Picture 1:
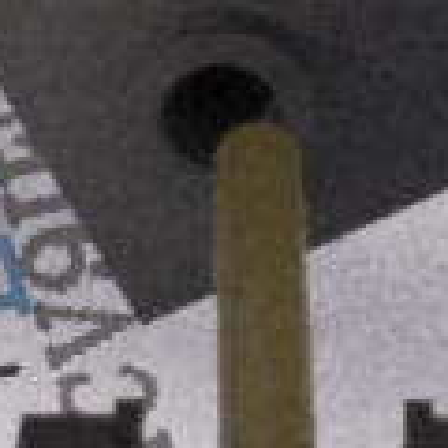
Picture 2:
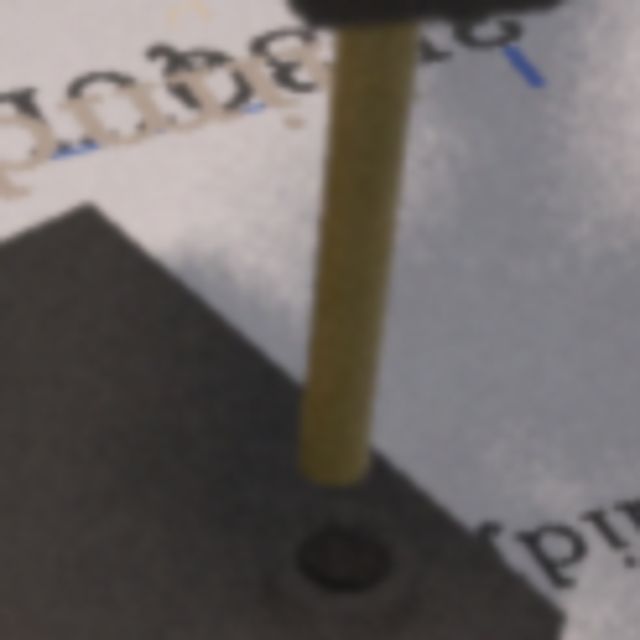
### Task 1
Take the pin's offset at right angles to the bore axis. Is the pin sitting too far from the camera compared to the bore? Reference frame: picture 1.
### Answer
No
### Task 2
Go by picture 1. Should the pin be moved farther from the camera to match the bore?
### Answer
Yes
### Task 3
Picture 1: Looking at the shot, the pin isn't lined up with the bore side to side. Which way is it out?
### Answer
Right
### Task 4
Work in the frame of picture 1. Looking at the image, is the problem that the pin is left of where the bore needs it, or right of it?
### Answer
It's right of it.
